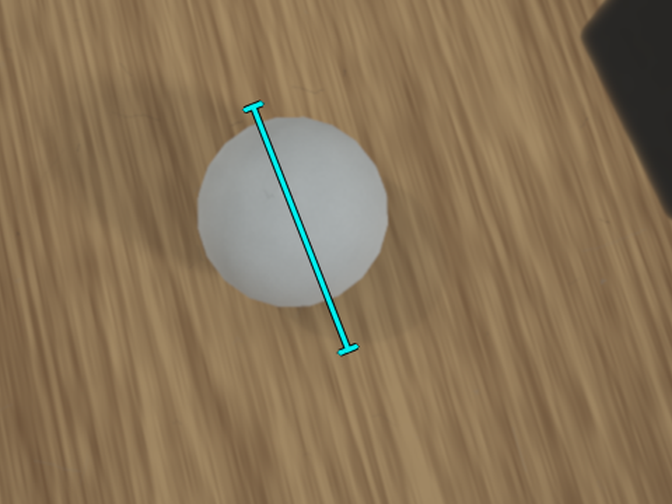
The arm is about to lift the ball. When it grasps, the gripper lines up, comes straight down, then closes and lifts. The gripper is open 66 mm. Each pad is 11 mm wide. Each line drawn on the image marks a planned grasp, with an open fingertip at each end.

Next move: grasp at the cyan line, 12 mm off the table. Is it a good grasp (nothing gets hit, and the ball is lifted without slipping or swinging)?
Yes.
